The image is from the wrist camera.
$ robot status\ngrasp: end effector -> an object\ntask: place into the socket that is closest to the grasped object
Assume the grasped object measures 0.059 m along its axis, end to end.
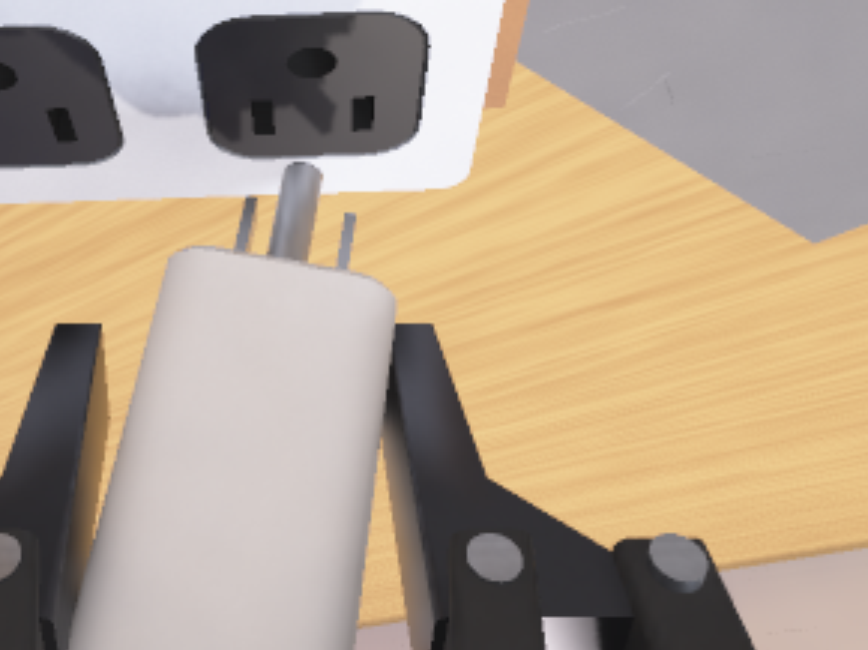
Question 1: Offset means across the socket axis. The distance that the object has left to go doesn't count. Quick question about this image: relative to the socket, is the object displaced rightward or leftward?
It's displaced leftward.

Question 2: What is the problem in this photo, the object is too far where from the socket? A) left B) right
A

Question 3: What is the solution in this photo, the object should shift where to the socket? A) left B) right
B

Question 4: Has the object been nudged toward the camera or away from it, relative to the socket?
Away from it

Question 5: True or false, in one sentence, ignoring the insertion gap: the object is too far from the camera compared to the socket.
True, it is too far from the camera.

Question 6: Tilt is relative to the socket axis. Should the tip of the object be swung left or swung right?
It should be swung left.

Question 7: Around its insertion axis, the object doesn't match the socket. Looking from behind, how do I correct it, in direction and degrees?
Counter-clockwise by 4°

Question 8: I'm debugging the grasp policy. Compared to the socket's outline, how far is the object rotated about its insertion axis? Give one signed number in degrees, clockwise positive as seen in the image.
4°

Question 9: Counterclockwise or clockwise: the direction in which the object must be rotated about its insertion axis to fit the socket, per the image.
counterclockwise
